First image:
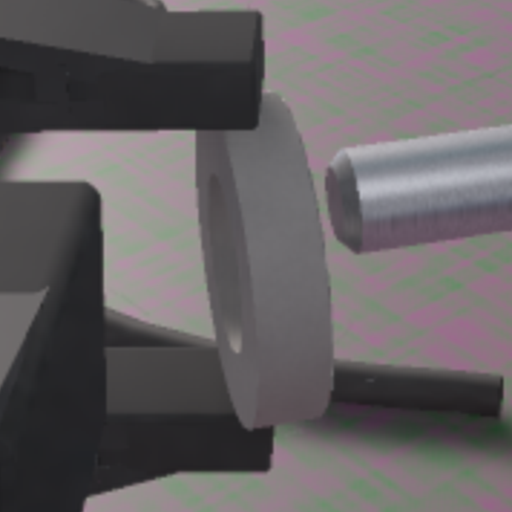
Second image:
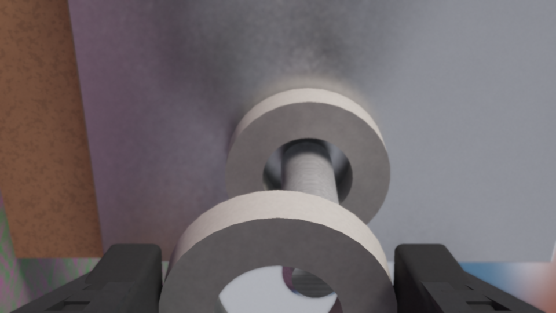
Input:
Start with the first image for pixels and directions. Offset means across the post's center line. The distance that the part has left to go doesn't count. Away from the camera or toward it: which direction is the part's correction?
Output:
Toward the camera.
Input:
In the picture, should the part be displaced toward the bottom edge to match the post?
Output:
No
